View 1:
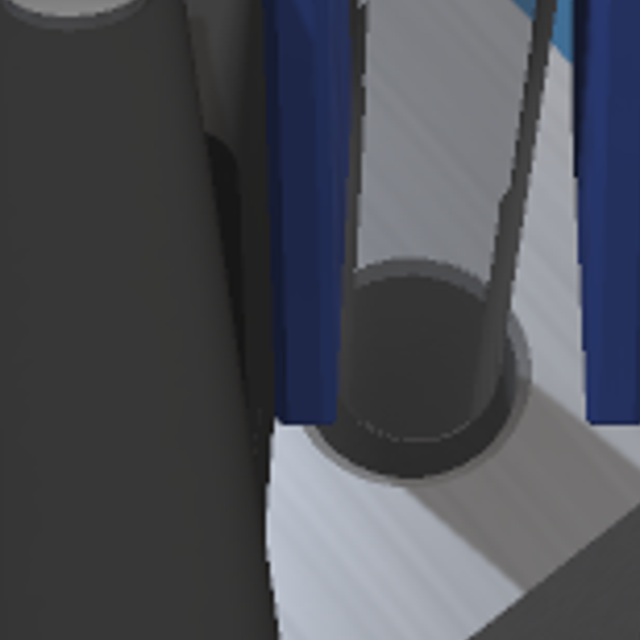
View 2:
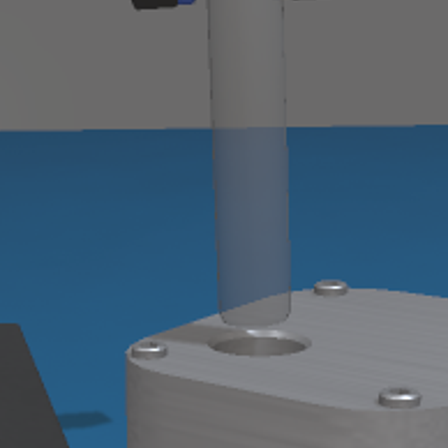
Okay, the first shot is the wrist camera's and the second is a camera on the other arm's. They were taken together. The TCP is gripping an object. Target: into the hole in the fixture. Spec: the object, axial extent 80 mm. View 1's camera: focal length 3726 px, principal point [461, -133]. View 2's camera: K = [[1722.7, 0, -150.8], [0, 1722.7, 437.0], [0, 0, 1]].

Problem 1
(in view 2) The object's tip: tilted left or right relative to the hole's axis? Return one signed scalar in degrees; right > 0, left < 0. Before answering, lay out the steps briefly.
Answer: Tip at [255, 318]
30 mm back along its center line: [247, 71]
If it were straight, that would be at [258, 70]
The difference has a component of 10.8 px left
At about 8.76 px/mm, that's 10.8 / 8.76 = 1.2 mm
Its top leans asin(1.2 / 30) = 2° that way, so its tip points right
=> 2

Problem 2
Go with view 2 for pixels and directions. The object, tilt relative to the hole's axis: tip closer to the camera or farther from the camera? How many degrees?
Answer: Farther, 1°

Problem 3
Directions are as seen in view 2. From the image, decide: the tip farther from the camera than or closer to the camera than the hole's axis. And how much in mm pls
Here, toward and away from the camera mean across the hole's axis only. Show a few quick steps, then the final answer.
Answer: View 2: tip at [255, 318], hole at [259, 342]
View 1: tip at [415, 368], hole at [409, 371]
Let g be the gap along the axis, d the offset away from view 2's camera, and s the offset to the right in view 2
s ≈ -0.5 mm
In view 2 it looks 3.0 mm out along the axis: 0.97 g + 0.26 d = 3.0
In view 1 it looks 0.1 mm out along the axis: 0.35 g - 0.89 d + 0.3 s = 0.1
Solving: g = 2.9 mm, d = 0.8 mm
=> Farther, 0.8 mm
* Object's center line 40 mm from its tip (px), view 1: [448, 23]
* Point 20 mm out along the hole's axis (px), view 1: [404, 222]
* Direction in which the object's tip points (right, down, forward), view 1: [-0.05, 0.48, 0.88]
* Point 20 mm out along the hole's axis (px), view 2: [261, 180]
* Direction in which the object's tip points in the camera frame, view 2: [0.10, 0.94, 0.31]
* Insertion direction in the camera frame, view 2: [0.06, 0.95, 0.30]
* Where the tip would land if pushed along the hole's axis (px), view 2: [254, 341]
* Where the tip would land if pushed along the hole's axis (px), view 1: [415, 387]

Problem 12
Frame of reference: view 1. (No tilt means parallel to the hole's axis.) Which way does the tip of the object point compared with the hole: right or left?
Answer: Left

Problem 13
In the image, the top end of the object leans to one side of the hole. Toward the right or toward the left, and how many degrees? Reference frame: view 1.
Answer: Toward the right, 3°

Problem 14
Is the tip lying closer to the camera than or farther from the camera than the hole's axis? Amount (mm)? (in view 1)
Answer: Closer, 0.9 mm

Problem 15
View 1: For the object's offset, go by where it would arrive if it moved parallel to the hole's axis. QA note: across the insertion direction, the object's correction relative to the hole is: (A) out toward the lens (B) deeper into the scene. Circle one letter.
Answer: B
